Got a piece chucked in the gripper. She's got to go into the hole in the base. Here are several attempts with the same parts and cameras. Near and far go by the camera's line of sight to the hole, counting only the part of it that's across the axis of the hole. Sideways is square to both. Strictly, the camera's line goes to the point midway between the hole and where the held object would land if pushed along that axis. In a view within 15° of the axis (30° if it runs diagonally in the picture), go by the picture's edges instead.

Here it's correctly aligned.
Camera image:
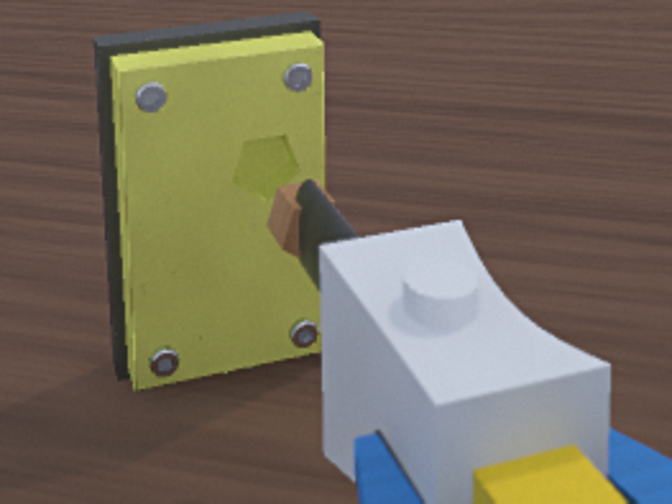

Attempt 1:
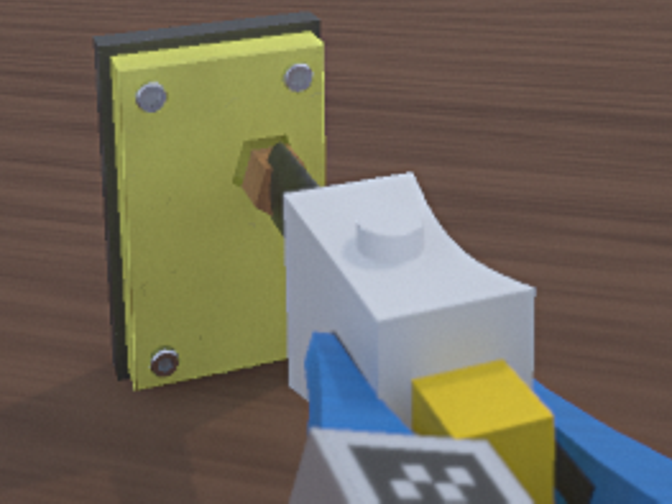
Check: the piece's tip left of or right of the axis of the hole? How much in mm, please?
0 mm
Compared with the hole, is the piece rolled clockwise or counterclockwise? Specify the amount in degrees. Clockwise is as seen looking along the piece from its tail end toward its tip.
0 degrees
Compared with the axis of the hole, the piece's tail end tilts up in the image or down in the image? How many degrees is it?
0 degrees
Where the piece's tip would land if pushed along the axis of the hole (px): (266, 166)

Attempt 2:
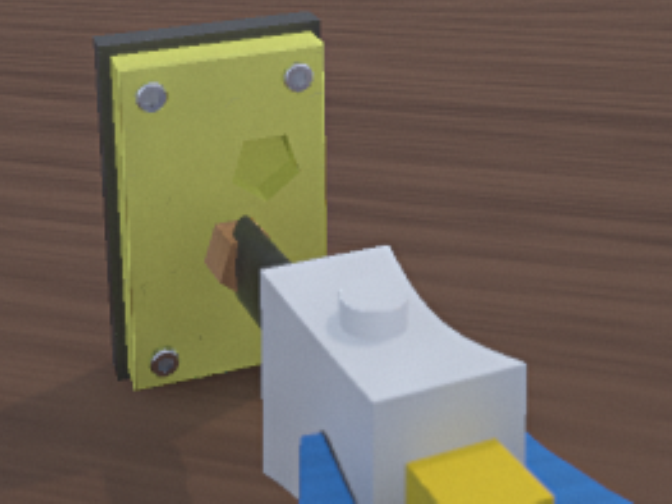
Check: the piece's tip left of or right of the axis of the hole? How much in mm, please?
Left, 13 mm
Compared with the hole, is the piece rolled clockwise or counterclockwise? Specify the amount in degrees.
Clockwise, 2 degrees
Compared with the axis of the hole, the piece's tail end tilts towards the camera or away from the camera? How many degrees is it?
0 degrees
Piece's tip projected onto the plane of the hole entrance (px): (223, 228)

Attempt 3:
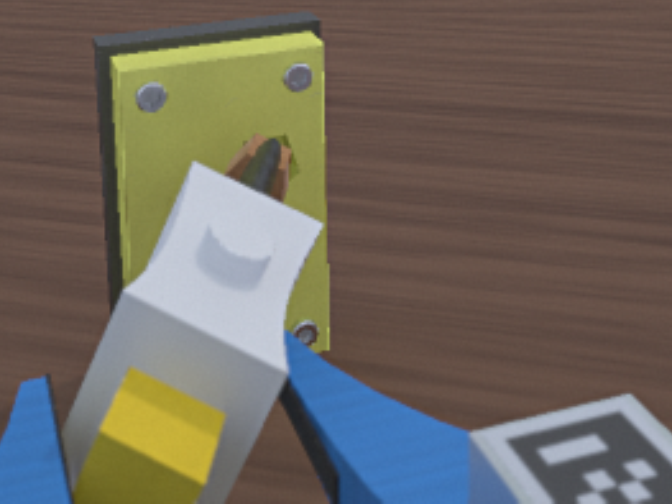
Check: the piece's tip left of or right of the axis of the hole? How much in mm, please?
Left, 2 mm
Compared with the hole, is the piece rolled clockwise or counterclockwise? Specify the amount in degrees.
Clockwise, 24 degrees
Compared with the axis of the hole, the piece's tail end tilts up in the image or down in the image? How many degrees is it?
Down, 1 degree
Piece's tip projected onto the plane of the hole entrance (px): (255, 151)

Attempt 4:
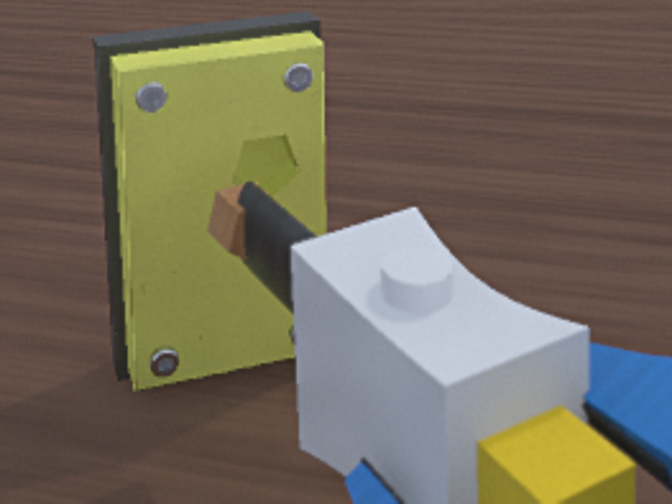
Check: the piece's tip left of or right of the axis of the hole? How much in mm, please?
Left, 9 mm
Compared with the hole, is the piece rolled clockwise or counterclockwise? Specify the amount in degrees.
Counterclockwise, 1 degree
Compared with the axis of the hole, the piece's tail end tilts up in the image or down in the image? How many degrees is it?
0 degrees
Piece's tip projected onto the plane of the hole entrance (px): (217, 181)
